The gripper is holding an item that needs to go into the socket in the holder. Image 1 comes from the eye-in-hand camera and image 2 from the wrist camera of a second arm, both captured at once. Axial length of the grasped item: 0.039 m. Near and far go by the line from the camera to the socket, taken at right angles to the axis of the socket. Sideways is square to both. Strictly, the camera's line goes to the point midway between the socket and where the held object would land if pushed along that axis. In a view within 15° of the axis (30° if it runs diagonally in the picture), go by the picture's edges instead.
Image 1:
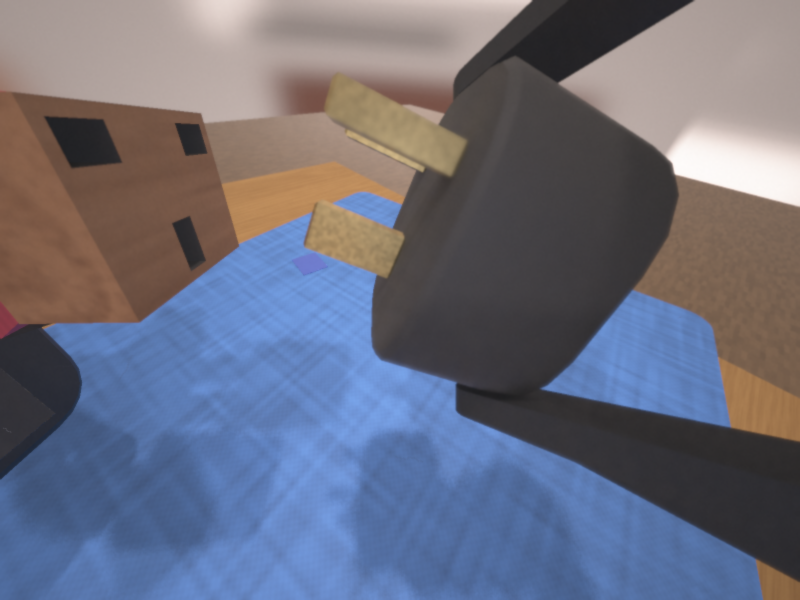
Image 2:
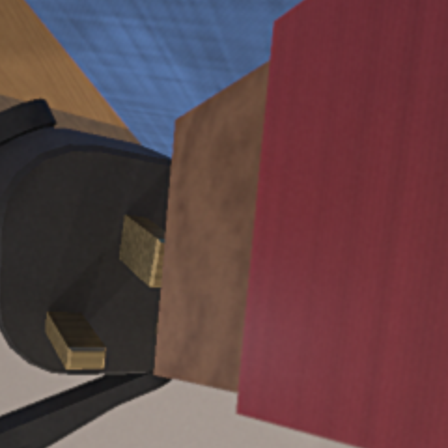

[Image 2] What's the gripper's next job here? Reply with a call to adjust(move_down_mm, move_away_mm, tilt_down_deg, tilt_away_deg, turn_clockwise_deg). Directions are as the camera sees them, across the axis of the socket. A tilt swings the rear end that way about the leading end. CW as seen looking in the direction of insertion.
adjust(-4.0, 4.5, 22, -4, -5)
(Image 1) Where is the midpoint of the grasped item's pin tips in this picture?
(323, 178)
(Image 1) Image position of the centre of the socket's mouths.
(174, 202)
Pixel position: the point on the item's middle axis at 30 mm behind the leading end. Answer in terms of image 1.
(481, 247)
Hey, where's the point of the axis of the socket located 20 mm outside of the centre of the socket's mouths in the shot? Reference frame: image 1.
(290, 203)
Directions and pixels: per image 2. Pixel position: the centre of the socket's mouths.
(279, 273)
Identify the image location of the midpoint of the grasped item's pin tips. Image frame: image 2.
(157, 308)
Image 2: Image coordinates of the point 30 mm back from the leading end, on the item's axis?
(103, 253)
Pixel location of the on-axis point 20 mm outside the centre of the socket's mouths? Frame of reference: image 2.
(200, 281)
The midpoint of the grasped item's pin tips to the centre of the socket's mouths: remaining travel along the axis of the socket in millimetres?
27.2 mm
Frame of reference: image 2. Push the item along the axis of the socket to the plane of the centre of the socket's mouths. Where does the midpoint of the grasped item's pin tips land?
(253, 307)
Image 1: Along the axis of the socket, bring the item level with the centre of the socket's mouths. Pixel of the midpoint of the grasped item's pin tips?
(147, 176)
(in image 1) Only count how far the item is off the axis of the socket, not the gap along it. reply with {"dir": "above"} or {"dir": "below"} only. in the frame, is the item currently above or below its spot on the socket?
{"dir": "above"}
